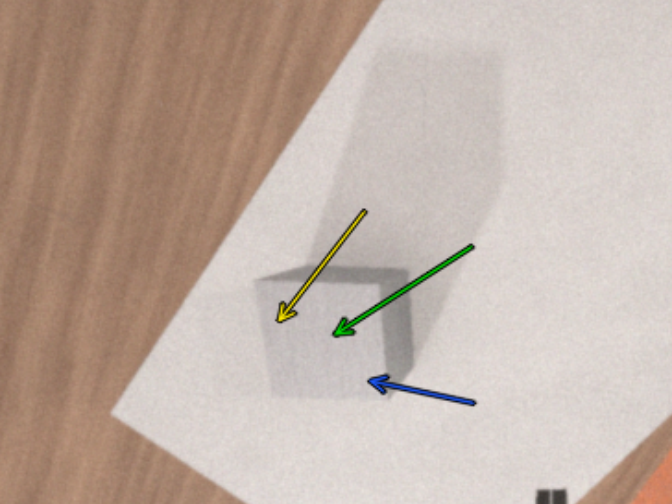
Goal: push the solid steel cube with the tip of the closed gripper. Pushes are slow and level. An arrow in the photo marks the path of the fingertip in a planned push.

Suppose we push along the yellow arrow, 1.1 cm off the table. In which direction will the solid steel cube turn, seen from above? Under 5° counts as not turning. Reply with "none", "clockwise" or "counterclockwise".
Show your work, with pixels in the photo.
The push goes from (364, 211) to (279, 320).
In the photo, it goes mostly down.
The center of mass is at (344, 329). Projected to the push's height, it's at (355, 322).
The push's line passes left of the center of mass.
Pushing down, left of the center of mass, turns it counterclockwise.
Answer: counterclockwise
